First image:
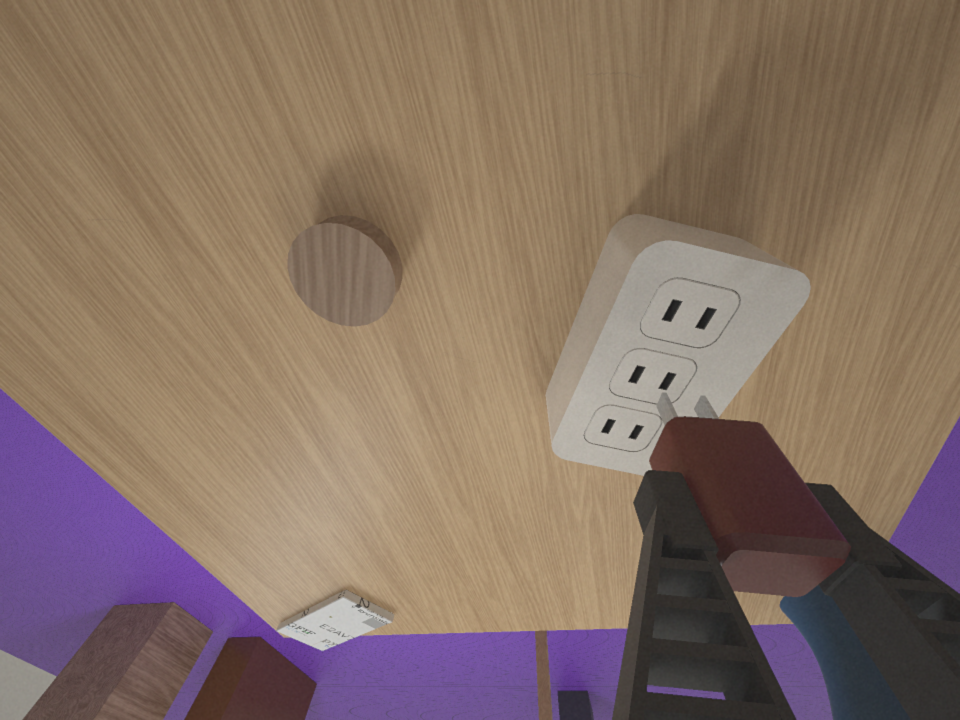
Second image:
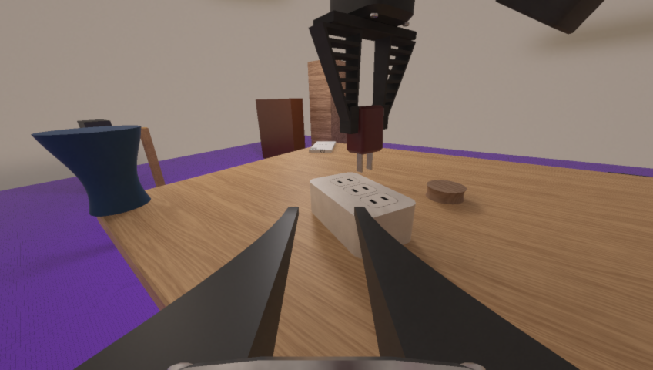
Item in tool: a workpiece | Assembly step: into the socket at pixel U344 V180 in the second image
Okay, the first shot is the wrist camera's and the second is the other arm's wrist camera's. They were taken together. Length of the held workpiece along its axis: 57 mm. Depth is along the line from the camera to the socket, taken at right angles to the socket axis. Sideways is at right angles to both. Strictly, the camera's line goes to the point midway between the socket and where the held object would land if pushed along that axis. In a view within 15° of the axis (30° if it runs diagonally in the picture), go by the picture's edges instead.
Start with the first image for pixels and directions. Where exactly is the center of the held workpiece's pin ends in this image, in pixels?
(680, 400)
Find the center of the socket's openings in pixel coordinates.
(622, 429)
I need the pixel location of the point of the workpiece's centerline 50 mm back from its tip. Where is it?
(754, 544)
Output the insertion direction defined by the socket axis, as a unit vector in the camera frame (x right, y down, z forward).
[0.07, -0.55, 0.83]
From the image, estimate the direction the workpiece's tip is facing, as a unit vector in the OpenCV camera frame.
[0.07, -0.59, 0.80]
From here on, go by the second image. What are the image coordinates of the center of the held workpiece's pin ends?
(364, 170)
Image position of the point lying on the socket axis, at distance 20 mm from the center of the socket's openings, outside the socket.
(345, 163)
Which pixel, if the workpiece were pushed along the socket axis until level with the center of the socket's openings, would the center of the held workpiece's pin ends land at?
(363, 191)
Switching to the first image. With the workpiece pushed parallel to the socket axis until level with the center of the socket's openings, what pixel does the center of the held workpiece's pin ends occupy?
(659, 365)
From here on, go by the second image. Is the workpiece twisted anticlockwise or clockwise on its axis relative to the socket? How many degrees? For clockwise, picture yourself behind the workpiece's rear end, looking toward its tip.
Anticlockwise, 10°
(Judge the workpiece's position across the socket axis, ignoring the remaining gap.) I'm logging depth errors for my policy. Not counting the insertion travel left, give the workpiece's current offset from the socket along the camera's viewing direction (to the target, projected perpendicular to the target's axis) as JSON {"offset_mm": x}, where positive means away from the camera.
{"offset_mm": -29}
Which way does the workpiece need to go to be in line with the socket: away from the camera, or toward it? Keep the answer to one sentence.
It needs to go away from the camera.
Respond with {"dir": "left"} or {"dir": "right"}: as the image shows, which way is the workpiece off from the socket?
{"dir": "right"}
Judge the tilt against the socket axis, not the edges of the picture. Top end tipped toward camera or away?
away
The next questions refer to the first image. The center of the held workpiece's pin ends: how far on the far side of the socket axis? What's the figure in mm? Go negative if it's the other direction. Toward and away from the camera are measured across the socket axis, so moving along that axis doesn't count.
-26
